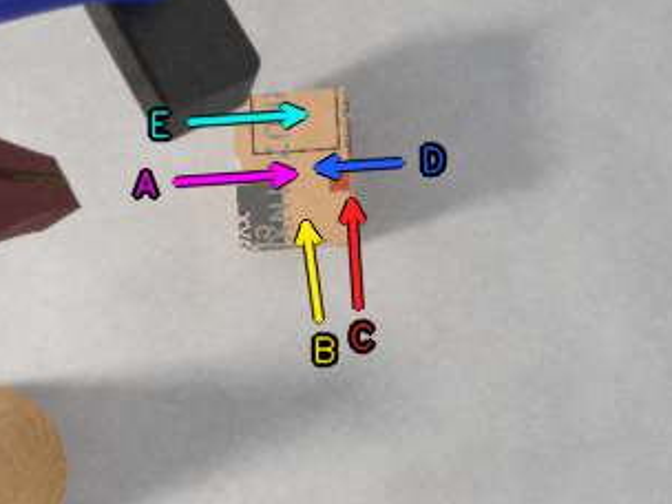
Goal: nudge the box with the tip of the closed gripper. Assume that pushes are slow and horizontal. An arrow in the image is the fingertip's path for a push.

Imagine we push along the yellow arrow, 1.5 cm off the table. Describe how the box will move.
It slides along with almost no turn.
